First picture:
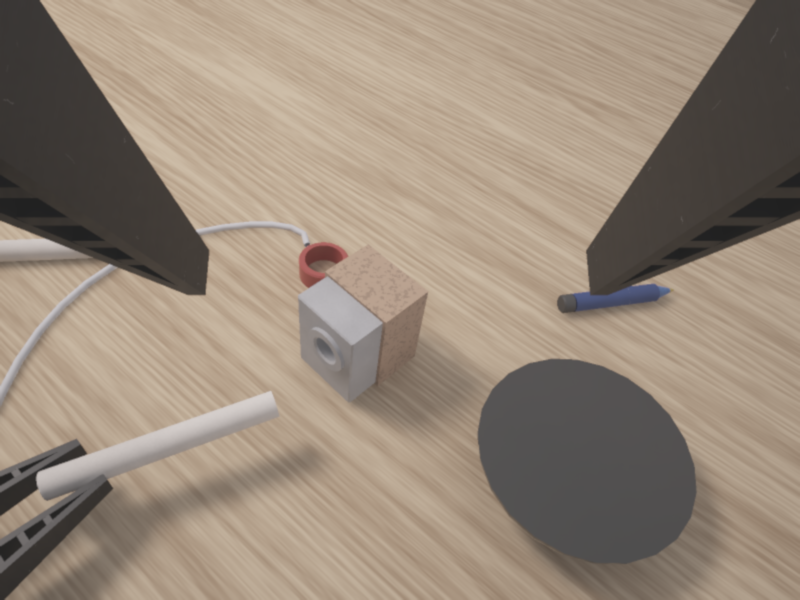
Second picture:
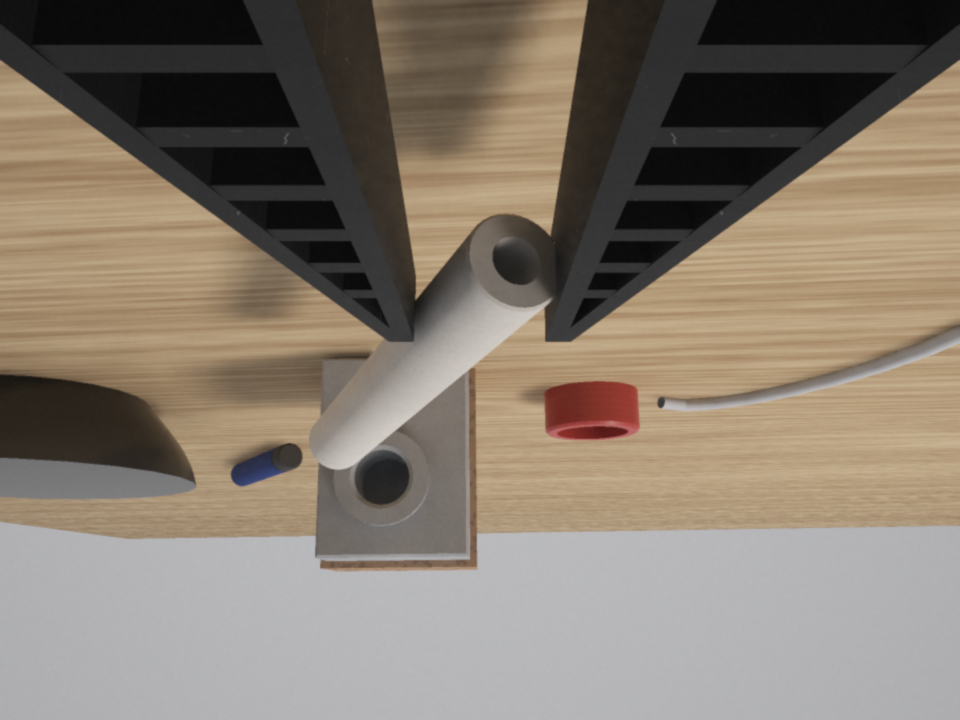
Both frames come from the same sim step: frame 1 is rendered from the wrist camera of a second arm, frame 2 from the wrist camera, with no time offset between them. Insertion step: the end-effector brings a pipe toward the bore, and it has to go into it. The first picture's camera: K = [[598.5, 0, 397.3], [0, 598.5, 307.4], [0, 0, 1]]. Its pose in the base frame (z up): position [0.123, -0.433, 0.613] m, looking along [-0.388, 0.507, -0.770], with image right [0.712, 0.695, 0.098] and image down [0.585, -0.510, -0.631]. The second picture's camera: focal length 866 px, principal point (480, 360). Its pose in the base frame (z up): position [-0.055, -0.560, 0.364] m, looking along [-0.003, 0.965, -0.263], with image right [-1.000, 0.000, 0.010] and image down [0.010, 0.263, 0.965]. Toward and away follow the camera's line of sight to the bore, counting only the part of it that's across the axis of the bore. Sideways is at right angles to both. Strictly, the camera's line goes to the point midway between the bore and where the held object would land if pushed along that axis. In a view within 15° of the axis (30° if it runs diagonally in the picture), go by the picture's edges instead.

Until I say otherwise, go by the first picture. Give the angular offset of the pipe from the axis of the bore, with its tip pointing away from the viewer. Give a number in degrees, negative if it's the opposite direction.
-12
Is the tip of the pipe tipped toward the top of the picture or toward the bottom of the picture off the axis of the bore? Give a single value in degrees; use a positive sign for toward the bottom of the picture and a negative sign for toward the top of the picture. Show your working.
Tip at (275, 403)
50 mm back along its center line: (180, 437)
If it were straight, that would be at (194, 463)
The difference has a component of 29.3 px toward the top of the picture
At about 1.98 px/mm, that's 29.3 / 1.98 = 14.8 mm
Its back end leans asin(14.8 / 50) = 17° that way, so its tip points toward the bottom of the picture
Answer: 17
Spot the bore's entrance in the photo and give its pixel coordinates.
(324, 350)
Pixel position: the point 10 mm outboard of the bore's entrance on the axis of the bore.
(310, 360)
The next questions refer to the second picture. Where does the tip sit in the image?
(337, 441)
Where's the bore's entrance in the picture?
(381, 476)
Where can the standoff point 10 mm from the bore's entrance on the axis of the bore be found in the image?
(377, 471)
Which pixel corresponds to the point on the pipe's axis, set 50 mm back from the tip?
(389, 388)
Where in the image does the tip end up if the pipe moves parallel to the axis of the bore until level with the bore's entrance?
(359, 464)
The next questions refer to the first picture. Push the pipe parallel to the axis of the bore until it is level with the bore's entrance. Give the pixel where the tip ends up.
(332, 361)
